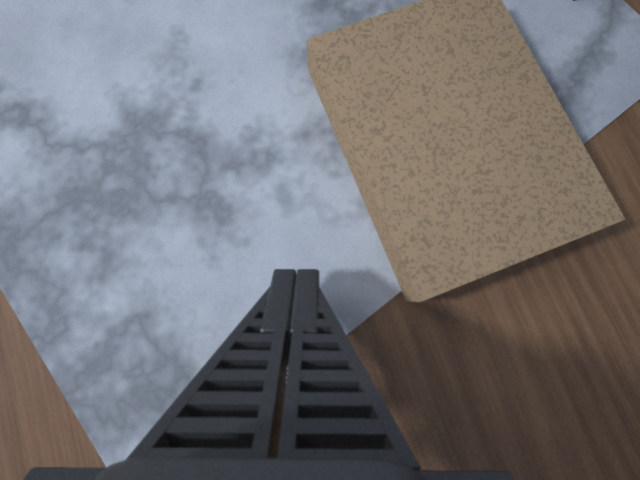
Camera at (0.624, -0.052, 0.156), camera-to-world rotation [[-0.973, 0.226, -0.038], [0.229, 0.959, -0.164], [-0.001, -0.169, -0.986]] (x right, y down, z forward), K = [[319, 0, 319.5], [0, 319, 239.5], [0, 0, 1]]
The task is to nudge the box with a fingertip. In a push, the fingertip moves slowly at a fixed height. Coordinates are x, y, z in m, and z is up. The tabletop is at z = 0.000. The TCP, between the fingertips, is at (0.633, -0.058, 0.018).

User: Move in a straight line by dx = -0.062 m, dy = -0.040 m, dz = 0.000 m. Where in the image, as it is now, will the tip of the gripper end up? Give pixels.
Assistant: (410, 167)

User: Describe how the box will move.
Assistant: It slides along with almost no turn.
